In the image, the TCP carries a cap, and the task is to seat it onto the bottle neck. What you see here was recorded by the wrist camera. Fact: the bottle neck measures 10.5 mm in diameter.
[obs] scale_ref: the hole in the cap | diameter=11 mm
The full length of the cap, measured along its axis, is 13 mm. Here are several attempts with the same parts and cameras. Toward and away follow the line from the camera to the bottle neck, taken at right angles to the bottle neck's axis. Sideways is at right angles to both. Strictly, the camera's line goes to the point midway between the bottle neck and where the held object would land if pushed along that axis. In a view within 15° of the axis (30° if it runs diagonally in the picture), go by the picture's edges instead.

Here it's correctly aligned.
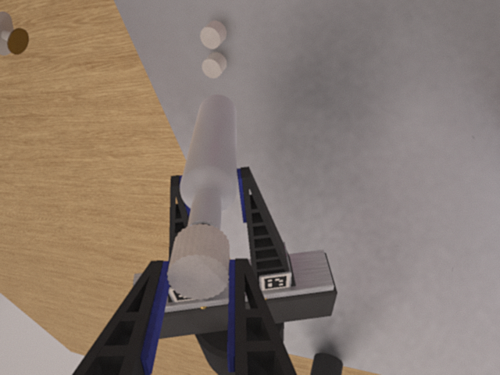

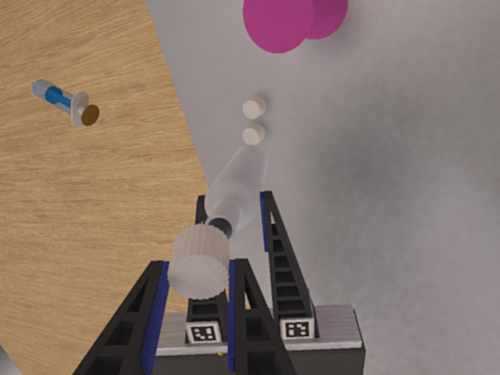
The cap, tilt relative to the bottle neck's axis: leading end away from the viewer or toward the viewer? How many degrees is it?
toward, 11°
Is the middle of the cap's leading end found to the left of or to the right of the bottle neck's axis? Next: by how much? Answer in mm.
left, 2.7 mm
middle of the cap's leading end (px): (202, 246)
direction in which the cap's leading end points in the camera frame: [-0.04, -0.52, 0.86]
